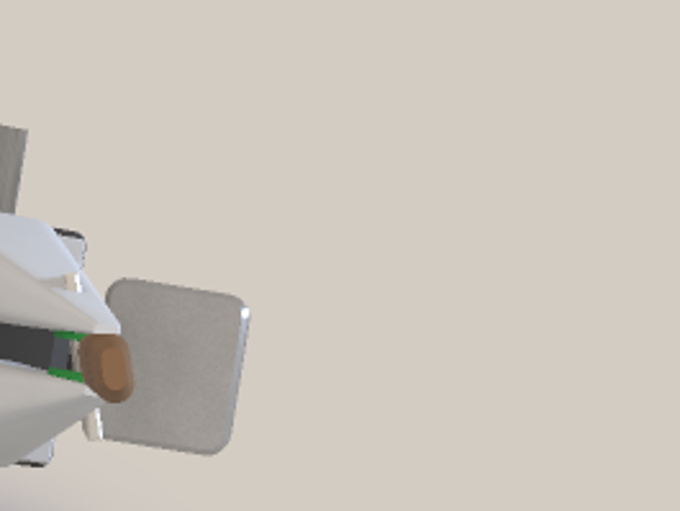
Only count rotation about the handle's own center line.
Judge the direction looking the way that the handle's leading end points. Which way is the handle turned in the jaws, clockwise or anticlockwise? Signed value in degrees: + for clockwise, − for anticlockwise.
+17.6
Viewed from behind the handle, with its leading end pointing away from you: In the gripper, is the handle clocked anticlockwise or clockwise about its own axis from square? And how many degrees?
clockwise, 17.6°
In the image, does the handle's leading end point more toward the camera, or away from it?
toward
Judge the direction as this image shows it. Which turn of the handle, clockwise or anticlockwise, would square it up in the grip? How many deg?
clockwise, 17.6°
